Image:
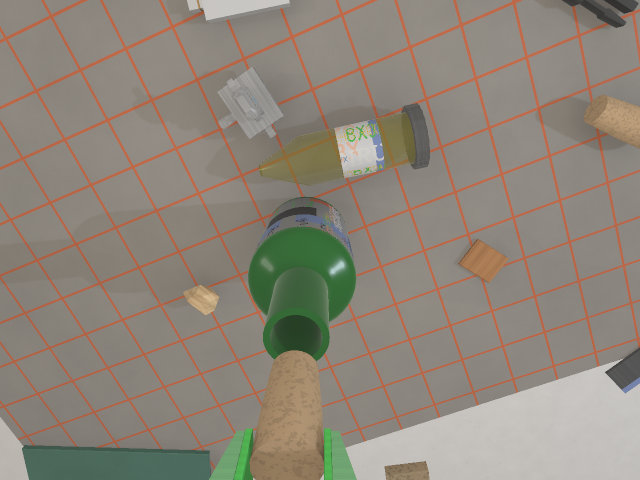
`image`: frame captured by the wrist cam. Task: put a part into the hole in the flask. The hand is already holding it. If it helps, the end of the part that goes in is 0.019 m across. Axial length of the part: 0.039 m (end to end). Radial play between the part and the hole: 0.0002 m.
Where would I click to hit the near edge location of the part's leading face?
(297, 350)
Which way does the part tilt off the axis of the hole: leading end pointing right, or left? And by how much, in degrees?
0°
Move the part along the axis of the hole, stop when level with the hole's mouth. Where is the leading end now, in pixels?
(296, 354)
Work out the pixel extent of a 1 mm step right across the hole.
2.7
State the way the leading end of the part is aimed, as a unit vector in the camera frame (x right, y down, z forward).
[0.00, -0.38, 0.92]
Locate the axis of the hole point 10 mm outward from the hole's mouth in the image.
(294, 353)
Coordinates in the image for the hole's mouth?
(296, 338)
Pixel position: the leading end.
(295, 369)
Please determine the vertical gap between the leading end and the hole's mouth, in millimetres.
9.7 mm
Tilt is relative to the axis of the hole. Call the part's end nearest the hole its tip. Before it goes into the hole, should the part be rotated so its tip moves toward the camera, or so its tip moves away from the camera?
It should be rotated so its tip moves away from the camera.
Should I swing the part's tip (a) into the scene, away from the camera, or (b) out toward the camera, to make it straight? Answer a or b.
a
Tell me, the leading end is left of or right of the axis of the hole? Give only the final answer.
right
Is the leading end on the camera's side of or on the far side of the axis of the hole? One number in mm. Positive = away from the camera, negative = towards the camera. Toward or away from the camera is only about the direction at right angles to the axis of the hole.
6.7
